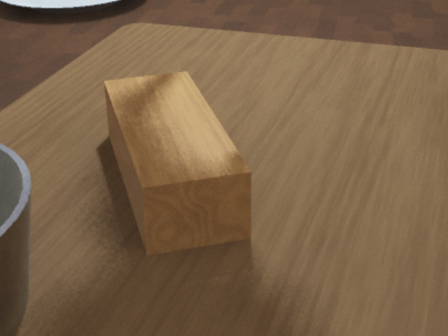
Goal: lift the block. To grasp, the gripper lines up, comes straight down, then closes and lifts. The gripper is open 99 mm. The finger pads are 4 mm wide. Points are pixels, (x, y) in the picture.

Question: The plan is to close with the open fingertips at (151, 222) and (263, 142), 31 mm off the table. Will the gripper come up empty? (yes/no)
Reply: yes
